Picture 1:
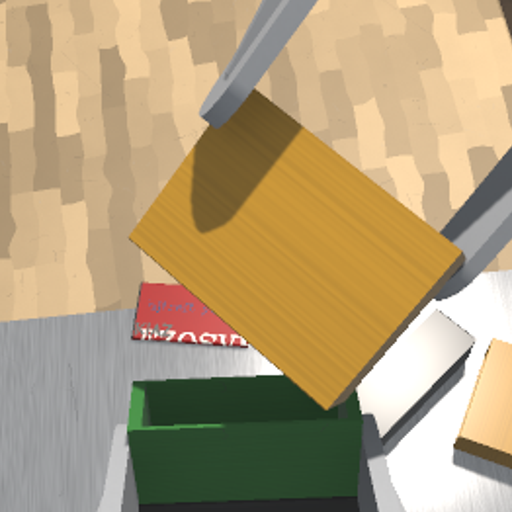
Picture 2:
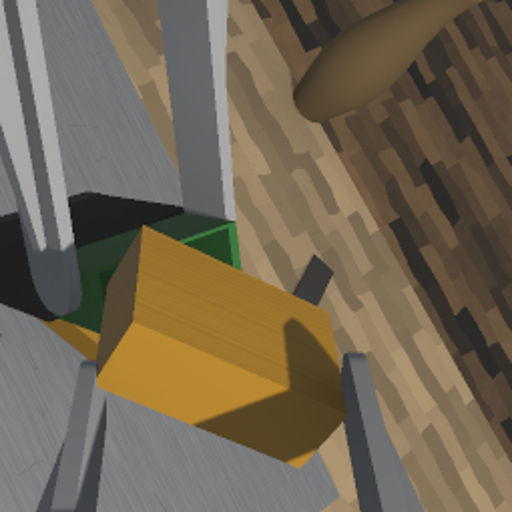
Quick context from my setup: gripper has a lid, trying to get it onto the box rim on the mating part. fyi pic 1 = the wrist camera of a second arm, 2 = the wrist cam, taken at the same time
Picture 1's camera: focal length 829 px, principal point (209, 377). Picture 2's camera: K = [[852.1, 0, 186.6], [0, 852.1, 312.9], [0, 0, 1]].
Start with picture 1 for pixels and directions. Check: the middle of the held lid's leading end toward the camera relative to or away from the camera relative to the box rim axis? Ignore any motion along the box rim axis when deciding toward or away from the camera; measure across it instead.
away
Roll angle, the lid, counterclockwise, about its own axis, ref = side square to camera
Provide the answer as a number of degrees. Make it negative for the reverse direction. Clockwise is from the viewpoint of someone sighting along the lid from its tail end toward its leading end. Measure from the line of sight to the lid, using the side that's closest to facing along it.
-14
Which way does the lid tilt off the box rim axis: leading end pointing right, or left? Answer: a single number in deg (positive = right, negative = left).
-40
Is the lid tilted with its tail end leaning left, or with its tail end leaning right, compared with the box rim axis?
right
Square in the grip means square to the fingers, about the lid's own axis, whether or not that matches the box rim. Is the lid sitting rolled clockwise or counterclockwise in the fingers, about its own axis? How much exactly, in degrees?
31 degrees clockwise
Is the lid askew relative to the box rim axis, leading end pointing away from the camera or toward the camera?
toward
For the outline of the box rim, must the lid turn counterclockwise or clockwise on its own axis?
counterclockwise
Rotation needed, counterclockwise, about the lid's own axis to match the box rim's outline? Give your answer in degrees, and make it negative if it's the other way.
31
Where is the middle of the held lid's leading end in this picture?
(238, 321)
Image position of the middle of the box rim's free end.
(243, 400)
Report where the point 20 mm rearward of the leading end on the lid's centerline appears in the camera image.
(305, 237)
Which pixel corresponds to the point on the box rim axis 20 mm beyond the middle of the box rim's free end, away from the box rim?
(239, 318)
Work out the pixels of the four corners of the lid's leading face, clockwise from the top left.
(127, 238), (164, 246), (344, 402), (325, 411)
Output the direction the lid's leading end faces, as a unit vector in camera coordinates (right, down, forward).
[-0.60, 0.76, 0.26]
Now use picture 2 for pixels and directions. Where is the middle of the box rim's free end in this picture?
(170, 274)
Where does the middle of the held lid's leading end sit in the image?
(219, 297)
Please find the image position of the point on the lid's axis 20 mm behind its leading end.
(220, 352)
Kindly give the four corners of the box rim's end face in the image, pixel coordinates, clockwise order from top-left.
(87, 273), (235, 221), (242, 276), (99, 333)
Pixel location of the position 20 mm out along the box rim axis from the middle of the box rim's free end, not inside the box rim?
(224, 288)
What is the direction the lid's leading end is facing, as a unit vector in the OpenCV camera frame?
[0.01, -0.60, 0.80]
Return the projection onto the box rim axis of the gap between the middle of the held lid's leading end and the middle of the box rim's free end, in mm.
17
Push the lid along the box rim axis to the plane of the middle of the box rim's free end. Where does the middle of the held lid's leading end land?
(173, 285)
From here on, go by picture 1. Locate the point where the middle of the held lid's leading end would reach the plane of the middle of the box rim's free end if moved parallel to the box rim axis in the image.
(241, 391)
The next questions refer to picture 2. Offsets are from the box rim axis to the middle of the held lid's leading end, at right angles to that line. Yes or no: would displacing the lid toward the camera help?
Yes
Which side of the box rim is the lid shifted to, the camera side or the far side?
The far side, 2 mm.
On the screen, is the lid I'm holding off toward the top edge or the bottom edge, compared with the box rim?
bottom
